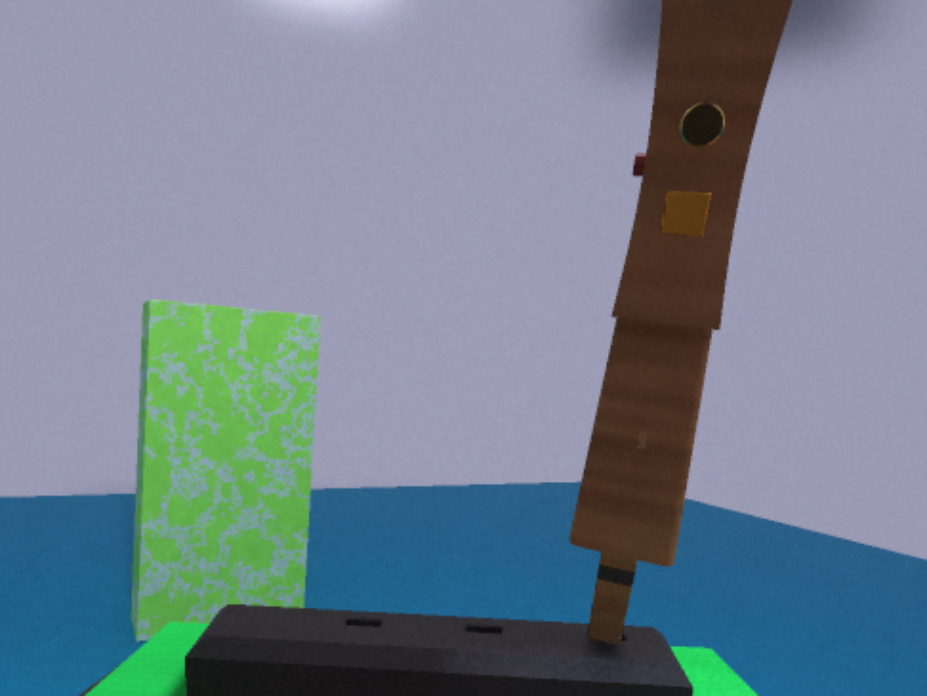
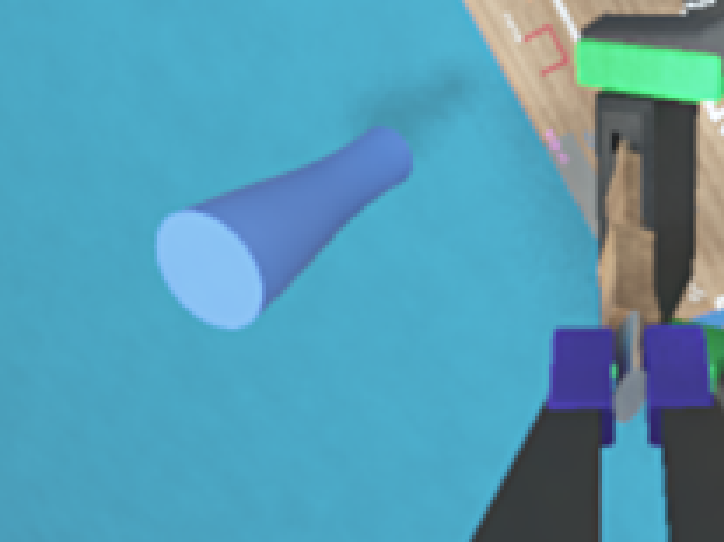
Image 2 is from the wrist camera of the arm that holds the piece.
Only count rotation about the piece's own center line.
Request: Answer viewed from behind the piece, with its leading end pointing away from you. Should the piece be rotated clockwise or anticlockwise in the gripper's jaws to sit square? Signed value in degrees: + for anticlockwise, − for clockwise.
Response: 16

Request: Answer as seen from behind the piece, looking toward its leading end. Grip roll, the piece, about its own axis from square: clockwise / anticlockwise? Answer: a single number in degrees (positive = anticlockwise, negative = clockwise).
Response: -16

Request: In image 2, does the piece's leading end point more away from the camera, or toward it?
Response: Away
